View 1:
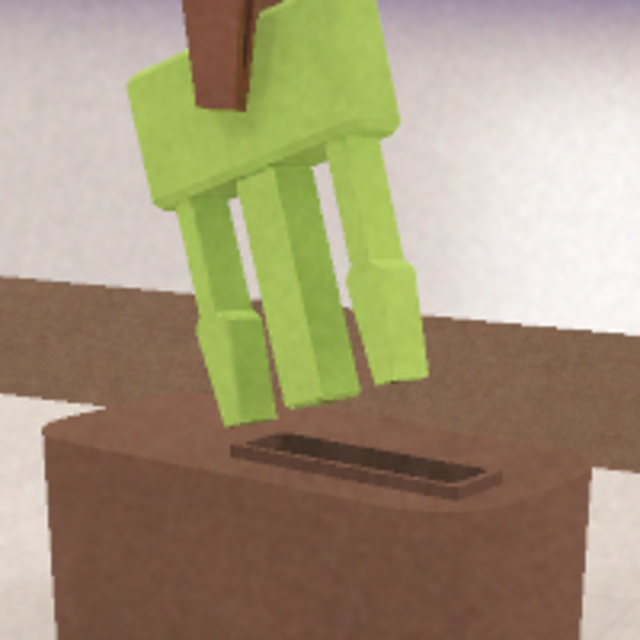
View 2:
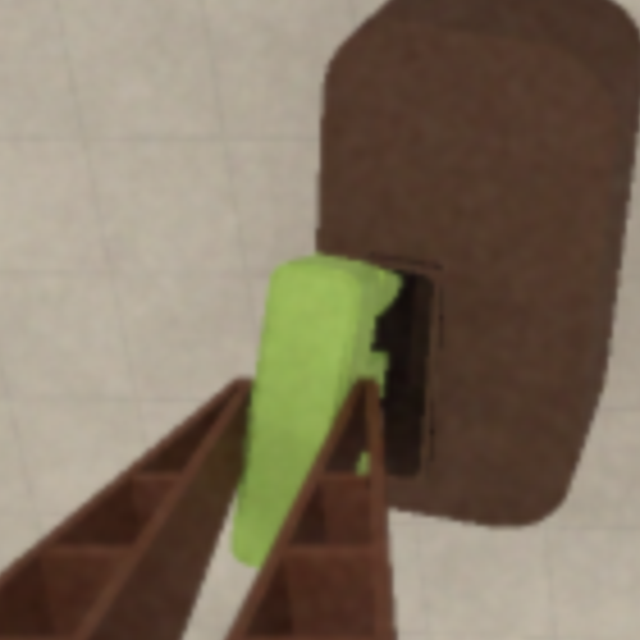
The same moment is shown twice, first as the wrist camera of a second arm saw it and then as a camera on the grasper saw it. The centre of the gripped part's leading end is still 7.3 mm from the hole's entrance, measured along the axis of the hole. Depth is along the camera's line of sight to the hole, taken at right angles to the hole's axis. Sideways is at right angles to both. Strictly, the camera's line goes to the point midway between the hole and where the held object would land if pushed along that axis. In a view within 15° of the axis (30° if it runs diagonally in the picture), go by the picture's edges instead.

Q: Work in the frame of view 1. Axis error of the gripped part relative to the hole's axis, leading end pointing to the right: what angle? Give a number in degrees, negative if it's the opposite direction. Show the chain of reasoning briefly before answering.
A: Leading end at (323, 402)
30 mm back along its center line: (273, 169)
If it were straight, that would be at (324, 159)
The difference has a component of 52.9 px to the left
At about 7.97 px/mm, that's 52.9 / 7.97 = 6.6 mm
Its back end leans asin(6.6 / 30) = 13° that way, so its leading end points to the right
Answer: 13

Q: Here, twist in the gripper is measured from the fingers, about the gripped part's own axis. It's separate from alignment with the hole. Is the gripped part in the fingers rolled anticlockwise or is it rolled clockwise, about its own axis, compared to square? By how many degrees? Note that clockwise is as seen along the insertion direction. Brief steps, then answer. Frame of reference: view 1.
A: Across its leading end, its midline runs from (242, 425) to (412, 378)
Square in the fingers, that would run from (230, 426) to (423, 377)
So it's rolled about 10° clockwise
Answer: 10 degrees clockwise

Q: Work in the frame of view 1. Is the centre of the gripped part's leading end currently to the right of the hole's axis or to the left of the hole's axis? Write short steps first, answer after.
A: Leading end at (323, 402), hole at (363, 456)
Gap along the axis ≈ 7.3 mm
Pushed straight in, it lands at (323, 457)
Its miss has a component of 39.6 px to the left
Scale that way ≈ 7.53 px/mm
Offset = 39.6 / 7.53 = 5.3 mm
Answer: left

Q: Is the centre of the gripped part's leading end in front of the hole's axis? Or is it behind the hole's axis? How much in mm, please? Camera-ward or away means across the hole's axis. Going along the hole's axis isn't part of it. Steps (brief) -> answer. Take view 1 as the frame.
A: View 1: leading end at (323, 402), hole at (363, 456)
View 2: leading end at (357, 371), hole at (395, 376)
Let g be the gap along the axis, d the offset away from view 1's camera, and s the offset to the right in view 1
s ≈ -5.3 mm
In view 1 it looks 6.9 mm out along the axis: 0.97 g + 0.23 d = 6.9
In view 2 it looks 2.1 mm out along the axis: 0.51 g - 0.74 d + 0.44 s = 2.1
Solving: g = 7.3 mm, d = -0.9 mm
Answer: 0.9 mm in front

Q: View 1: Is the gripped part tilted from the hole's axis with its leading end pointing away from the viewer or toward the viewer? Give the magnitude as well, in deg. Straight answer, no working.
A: 16 degrees toward

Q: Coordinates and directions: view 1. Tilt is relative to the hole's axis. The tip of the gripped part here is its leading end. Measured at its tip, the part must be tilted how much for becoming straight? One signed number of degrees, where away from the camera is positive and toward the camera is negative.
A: +16°
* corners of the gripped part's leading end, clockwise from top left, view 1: (223, 427), (394, 380), (430, 376), (261, 422)
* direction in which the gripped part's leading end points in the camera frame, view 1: [0.21, 0.97, 0.14]
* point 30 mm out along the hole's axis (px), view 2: (338, 474)
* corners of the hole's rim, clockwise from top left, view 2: (371, 265), (434, 276), (418, 480), (359, 470)
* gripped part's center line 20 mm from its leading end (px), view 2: (333, 390)
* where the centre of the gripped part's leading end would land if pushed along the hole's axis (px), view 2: (371, 349)

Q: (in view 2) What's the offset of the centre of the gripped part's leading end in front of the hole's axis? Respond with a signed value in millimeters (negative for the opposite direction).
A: 1.7

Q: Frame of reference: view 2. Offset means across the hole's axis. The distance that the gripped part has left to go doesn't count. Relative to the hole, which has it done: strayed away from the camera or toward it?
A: toward
